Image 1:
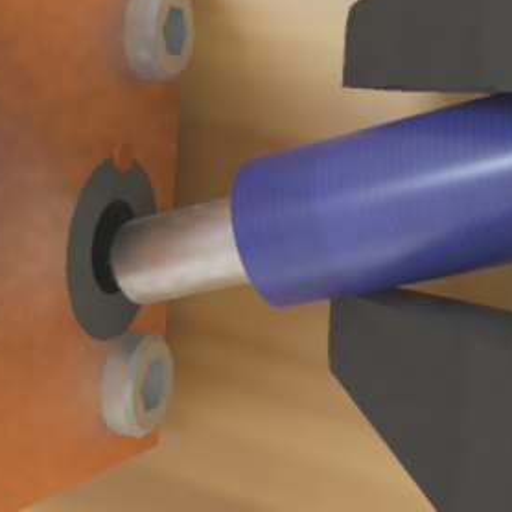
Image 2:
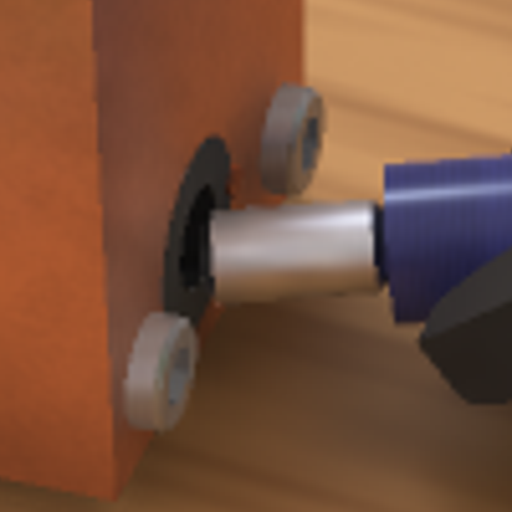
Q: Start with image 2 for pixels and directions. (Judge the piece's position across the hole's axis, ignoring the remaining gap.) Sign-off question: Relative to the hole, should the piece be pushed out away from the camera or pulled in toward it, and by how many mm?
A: Out away from the camera, 1 mm

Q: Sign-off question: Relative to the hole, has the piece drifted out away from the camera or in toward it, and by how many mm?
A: In toward the camera, 1 mm

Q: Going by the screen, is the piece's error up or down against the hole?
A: The error is down on the screen.

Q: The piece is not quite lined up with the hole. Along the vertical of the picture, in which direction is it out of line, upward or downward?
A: Downward

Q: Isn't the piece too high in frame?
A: No

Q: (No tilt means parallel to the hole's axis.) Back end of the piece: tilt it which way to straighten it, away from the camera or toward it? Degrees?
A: Toward the camera, 10°

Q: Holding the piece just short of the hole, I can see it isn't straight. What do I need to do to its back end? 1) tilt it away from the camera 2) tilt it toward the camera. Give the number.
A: 2

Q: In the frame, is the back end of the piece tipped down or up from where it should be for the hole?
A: up
